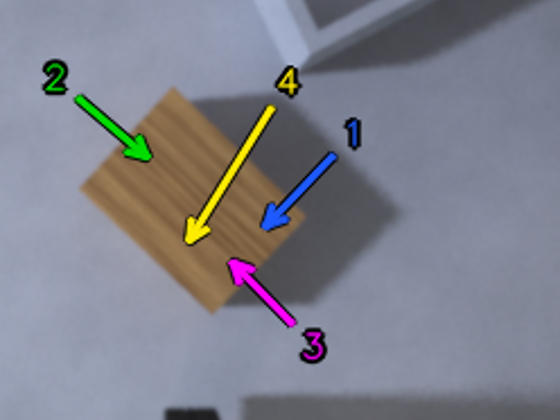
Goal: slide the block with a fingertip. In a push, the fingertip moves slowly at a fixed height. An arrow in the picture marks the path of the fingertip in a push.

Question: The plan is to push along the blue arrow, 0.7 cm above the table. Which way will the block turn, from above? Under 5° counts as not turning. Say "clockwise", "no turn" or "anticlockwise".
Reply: clockwise
